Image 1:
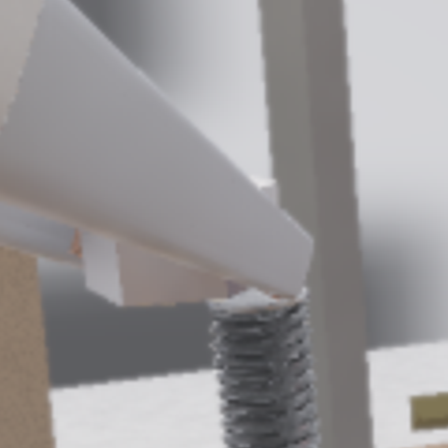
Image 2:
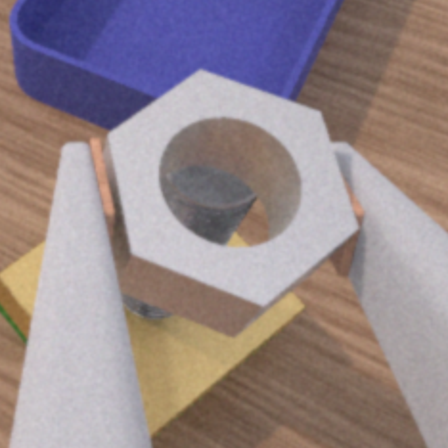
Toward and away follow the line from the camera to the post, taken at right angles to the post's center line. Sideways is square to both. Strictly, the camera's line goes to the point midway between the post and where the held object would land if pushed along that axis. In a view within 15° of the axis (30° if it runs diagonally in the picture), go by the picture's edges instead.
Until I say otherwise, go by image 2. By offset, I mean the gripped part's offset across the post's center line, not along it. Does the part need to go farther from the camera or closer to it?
Farther from the camera, by 18.0 mm.
